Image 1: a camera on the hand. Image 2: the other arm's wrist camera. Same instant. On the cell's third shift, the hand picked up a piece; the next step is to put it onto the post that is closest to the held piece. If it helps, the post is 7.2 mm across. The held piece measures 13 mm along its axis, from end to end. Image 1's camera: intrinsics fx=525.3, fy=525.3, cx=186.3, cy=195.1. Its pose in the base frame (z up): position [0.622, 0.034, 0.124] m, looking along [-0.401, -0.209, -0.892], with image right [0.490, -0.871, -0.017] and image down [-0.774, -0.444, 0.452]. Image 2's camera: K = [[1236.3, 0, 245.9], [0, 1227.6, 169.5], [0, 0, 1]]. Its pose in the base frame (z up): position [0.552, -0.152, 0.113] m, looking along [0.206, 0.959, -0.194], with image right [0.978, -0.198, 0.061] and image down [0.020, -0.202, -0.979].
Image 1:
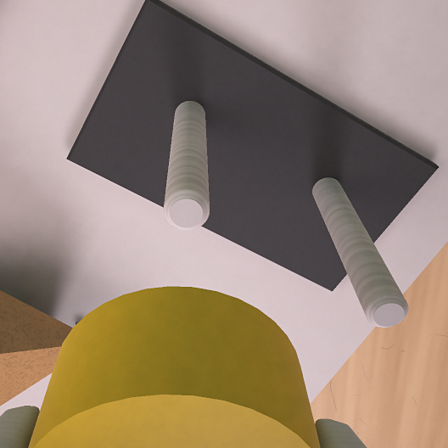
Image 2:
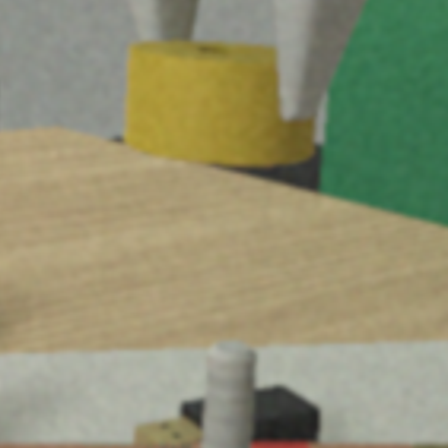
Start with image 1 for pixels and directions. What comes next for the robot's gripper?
Move the piece 4.4 mm toward the camera. Then guide it straight on.
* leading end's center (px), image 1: (178, 384)
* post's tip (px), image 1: (186, 213)
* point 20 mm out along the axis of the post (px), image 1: (183, 293)
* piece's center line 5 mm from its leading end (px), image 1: (176, 423)
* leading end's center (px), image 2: (219, 147)
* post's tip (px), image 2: (232, 346)
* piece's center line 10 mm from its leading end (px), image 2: (223, 75)
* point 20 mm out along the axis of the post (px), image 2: (241, 213)
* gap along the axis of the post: 29.9 mm
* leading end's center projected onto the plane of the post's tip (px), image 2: (207, 351)
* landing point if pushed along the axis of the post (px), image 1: (184, 238)
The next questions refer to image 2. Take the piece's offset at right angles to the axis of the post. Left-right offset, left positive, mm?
3.6 mm
